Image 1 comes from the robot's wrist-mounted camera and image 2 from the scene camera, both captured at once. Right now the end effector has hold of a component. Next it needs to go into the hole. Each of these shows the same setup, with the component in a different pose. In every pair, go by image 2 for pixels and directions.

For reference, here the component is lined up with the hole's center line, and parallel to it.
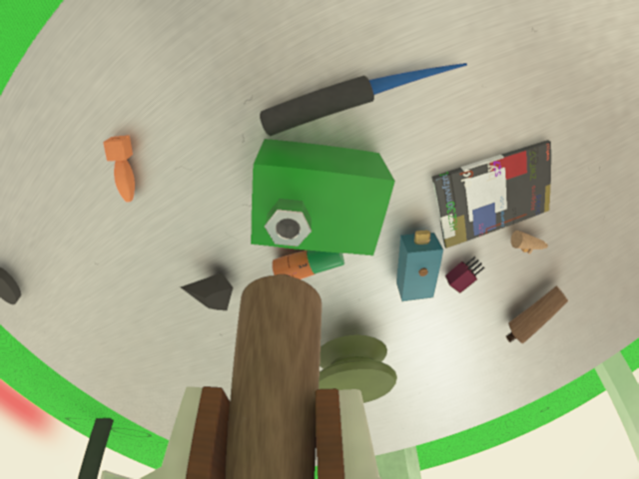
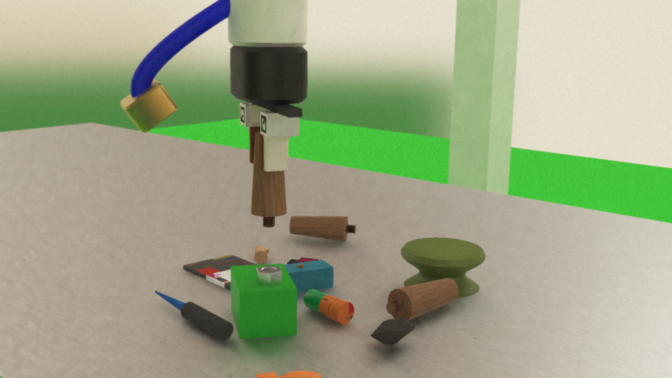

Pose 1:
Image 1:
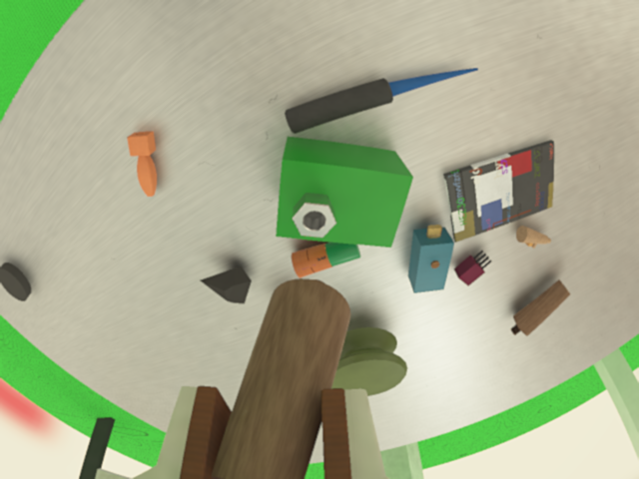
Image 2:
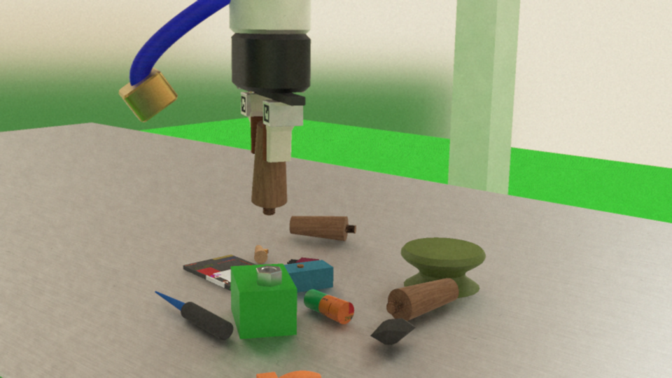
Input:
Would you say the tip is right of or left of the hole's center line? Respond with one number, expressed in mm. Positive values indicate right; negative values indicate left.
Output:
0

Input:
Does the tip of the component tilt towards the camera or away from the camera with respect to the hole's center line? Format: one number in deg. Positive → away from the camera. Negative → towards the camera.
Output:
+13

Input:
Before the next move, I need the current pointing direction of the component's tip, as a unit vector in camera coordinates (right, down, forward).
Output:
[-0.05, 0.91, 0.42]

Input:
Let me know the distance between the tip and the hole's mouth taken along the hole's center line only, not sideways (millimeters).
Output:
46 mm

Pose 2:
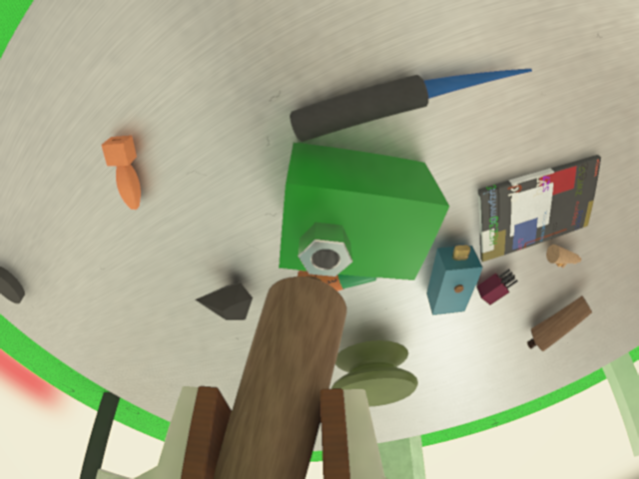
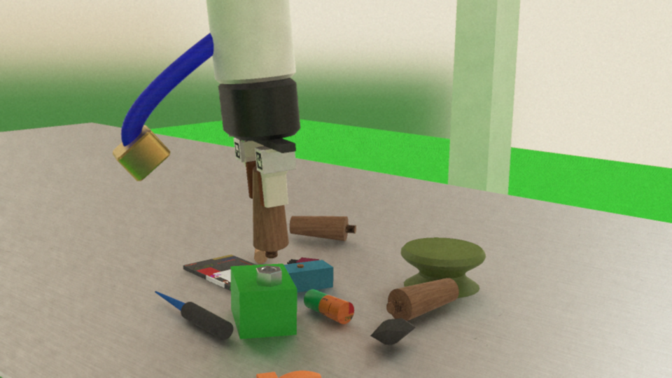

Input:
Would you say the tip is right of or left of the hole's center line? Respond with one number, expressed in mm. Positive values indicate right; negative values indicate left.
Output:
+2

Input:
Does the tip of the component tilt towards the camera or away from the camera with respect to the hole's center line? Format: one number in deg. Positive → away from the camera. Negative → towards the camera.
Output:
+10

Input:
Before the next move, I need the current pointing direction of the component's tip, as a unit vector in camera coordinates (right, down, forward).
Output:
[0.02, 0.92, 0.39]

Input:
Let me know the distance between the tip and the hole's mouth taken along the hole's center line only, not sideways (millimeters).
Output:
13 mm

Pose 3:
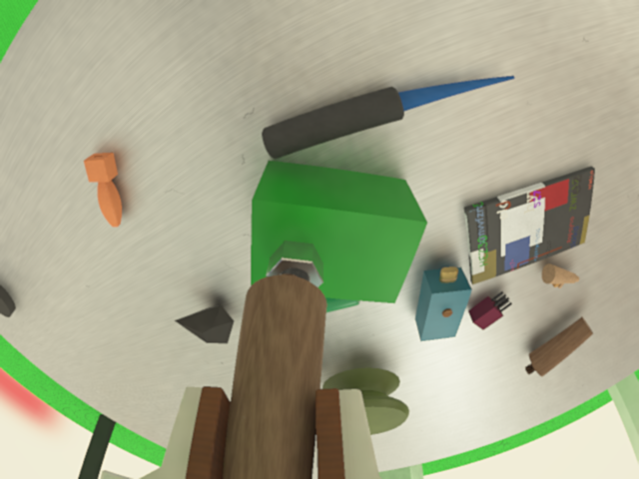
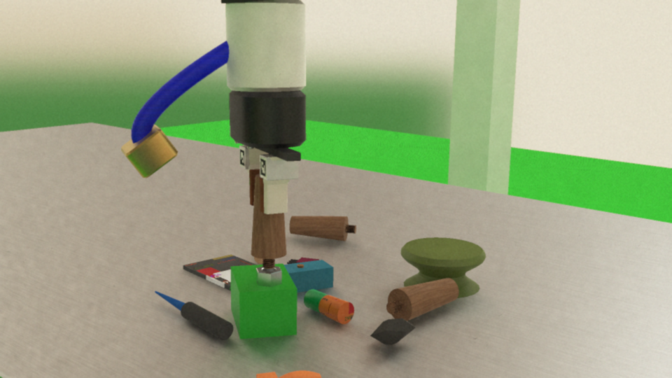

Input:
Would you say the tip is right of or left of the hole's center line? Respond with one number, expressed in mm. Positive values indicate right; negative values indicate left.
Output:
0

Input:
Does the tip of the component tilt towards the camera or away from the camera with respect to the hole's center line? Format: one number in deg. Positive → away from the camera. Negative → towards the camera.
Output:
0

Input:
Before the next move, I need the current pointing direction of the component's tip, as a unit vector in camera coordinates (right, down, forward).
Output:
[-0.02, 0.98, 0.21]

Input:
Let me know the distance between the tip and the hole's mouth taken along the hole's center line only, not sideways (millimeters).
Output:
3 mm
